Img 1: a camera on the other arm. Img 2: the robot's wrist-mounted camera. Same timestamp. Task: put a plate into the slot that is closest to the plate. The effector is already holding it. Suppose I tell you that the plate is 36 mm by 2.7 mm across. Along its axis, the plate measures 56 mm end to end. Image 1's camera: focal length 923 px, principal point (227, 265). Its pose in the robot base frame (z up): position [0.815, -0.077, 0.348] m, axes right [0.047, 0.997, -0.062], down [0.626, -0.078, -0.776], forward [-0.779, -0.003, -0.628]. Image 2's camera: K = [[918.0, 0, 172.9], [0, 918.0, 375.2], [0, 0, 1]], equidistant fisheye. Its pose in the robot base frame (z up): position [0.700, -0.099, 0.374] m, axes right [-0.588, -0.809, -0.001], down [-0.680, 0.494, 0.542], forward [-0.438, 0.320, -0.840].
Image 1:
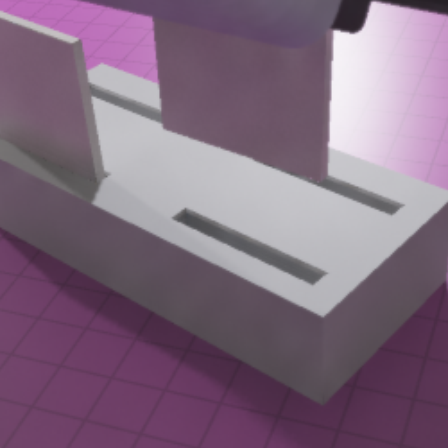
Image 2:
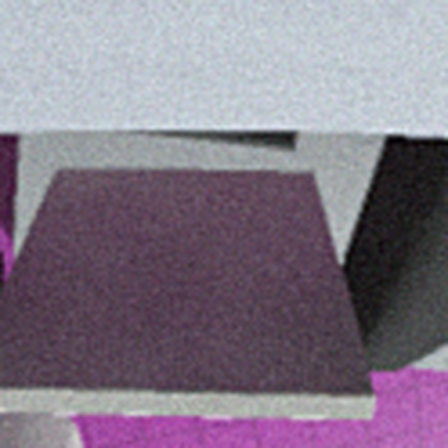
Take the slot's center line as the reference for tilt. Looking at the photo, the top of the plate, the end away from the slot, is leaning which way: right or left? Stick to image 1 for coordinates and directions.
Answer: right
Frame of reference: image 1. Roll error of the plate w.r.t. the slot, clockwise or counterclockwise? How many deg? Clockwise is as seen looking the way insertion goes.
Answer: 7° counterclockwise
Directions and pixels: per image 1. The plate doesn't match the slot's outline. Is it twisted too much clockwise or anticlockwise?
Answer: anticlockwise
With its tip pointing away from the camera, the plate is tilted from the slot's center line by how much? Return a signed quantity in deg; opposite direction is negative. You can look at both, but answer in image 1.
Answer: 2
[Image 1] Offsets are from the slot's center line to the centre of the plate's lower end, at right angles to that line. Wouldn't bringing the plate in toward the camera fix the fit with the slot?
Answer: Yes
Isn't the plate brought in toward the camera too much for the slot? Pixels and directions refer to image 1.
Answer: No
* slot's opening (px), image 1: (246, 244)
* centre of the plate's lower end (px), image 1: (242, 151)
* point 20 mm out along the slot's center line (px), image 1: (240, 162)
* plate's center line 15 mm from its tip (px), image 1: (240, 82)
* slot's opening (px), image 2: (181, 123)
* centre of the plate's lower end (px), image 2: (184, 177)
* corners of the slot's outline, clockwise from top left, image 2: (67, 101), (295, 127), (292, 148), (65, 122)
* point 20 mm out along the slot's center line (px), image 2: (182, 165)
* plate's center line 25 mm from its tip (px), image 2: (178, 251)
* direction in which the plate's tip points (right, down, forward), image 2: [0.04, -0.54, 0.84]
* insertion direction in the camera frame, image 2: [0.00, -0.54, 0.84]
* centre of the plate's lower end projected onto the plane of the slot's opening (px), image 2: (183, 130)
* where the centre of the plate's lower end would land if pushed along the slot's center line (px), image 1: (247, 240)
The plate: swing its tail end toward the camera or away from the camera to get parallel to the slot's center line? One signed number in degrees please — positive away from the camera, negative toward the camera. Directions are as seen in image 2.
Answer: 0
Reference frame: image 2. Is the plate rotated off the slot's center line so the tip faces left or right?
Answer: right
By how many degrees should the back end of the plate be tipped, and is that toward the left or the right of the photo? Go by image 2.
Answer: 2°, toward the right.
